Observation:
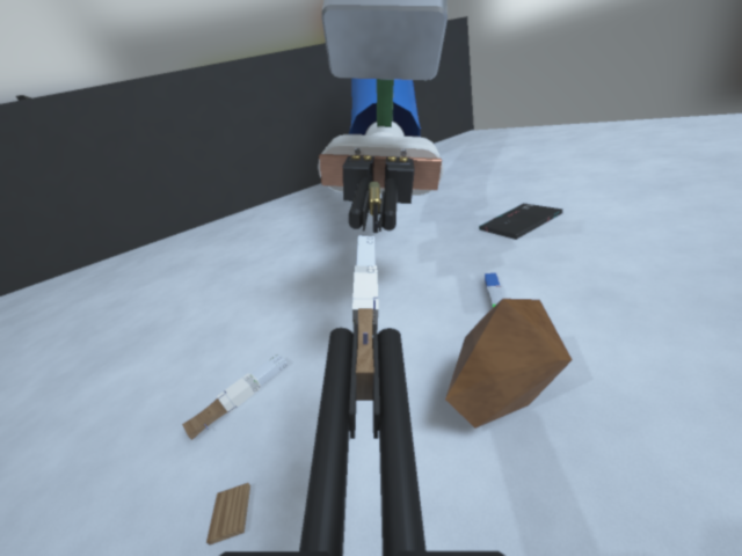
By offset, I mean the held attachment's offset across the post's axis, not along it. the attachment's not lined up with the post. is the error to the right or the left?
to the left
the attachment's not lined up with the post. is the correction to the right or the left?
to the right
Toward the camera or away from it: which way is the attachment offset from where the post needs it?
Away
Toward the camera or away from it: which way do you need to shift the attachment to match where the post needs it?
Toward
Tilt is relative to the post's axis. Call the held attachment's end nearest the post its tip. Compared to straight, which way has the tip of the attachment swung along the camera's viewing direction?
Toward the camera
